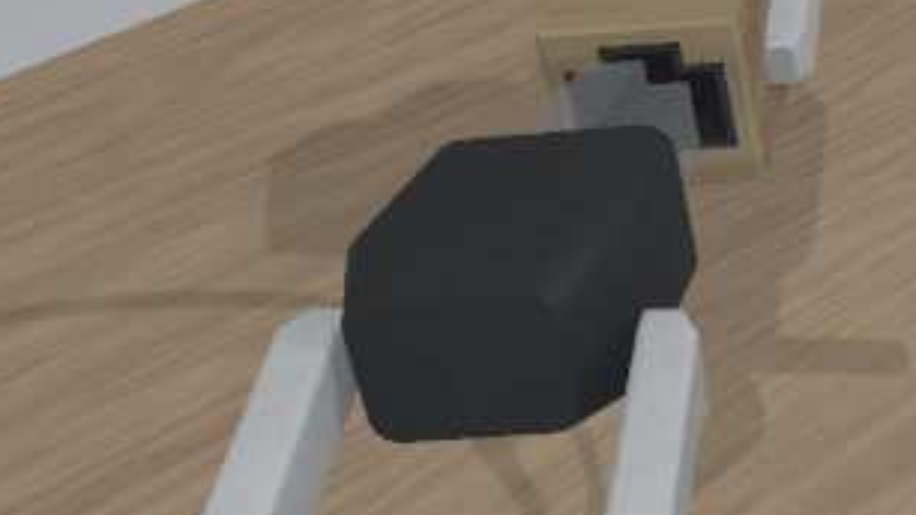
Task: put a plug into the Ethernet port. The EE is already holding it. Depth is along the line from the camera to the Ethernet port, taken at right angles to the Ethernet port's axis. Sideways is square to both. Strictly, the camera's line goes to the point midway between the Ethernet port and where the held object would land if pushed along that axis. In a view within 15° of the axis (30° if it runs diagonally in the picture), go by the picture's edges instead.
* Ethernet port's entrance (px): [652, 110]
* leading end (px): [627, 123]
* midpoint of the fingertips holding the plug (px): [503, 329]
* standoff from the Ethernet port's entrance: 3.8 mm
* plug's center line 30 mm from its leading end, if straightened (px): [523, 385]
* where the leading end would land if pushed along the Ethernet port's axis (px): [637, 98]

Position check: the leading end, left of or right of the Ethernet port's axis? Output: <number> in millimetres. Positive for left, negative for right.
+1.5

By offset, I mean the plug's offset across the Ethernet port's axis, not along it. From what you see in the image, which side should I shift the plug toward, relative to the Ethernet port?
The right

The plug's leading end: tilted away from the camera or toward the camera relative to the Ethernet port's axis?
away

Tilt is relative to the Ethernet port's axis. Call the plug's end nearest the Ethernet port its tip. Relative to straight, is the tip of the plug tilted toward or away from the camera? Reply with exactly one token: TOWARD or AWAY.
AWAY

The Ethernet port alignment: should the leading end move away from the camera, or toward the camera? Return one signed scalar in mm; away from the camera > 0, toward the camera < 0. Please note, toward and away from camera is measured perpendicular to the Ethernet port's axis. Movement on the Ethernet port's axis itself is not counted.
+0.6

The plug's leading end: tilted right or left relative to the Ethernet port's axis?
right

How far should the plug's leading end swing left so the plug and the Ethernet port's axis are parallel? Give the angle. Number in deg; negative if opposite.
+6
